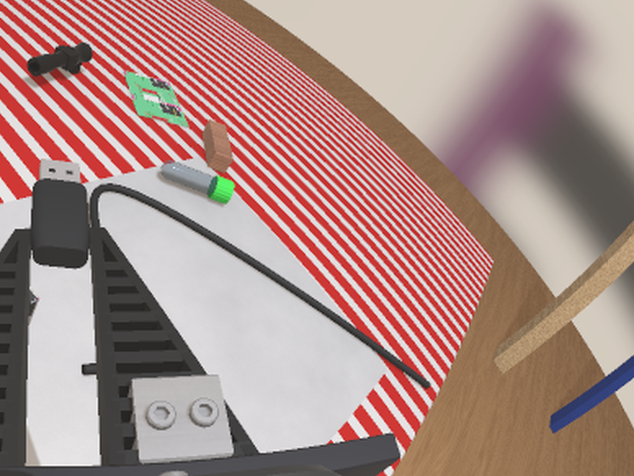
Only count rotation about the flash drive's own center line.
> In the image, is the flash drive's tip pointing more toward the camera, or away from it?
away
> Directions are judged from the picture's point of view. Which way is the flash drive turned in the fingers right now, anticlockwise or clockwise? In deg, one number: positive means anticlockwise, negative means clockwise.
-10
